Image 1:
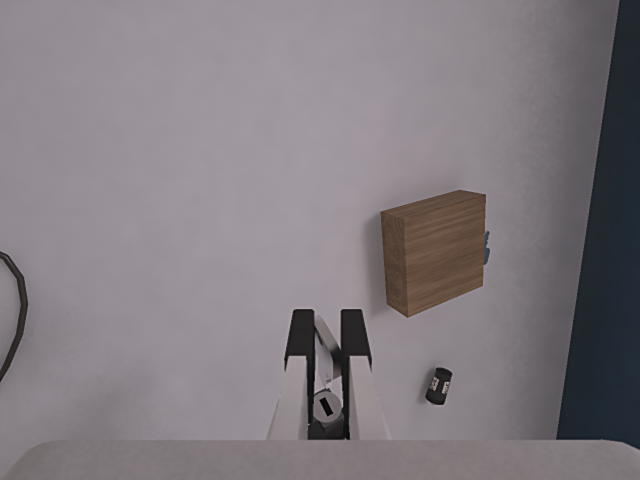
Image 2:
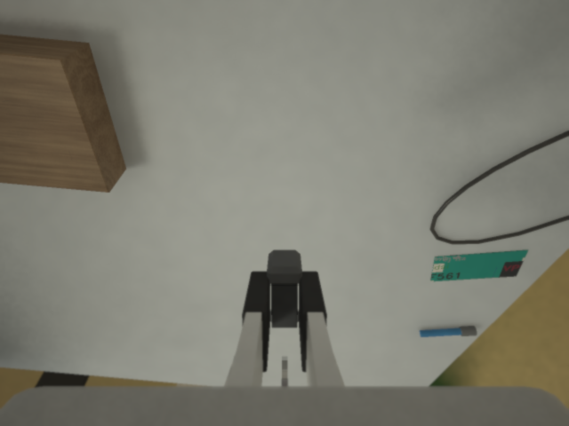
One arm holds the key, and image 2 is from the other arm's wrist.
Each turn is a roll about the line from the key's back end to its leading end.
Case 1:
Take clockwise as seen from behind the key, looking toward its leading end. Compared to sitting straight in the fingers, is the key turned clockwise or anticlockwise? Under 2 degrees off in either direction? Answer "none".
Anticlockwise
